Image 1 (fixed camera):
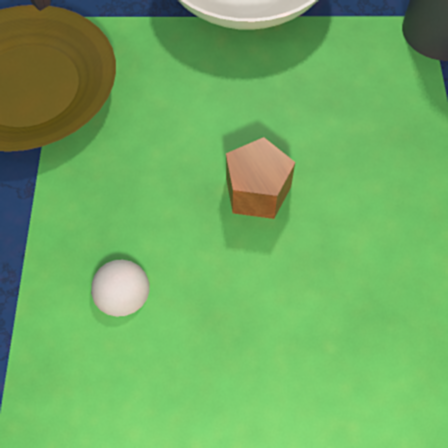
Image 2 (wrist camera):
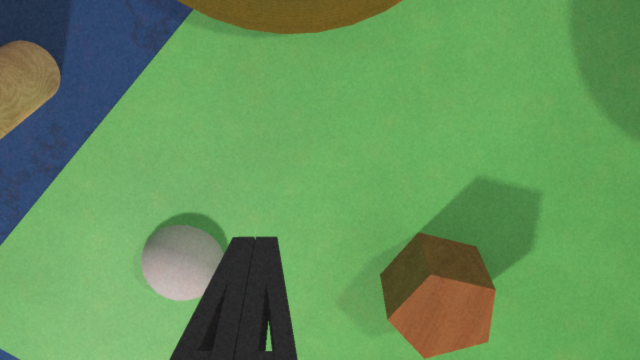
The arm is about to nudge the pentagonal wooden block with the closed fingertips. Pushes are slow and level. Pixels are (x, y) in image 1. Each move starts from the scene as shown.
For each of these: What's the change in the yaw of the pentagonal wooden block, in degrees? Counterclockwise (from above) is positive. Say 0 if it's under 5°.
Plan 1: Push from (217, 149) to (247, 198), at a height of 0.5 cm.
33
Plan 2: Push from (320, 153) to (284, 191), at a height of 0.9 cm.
-24
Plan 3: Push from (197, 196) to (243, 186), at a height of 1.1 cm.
0
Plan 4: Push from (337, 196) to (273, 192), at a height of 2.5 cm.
-18
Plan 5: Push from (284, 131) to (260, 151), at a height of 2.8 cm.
10
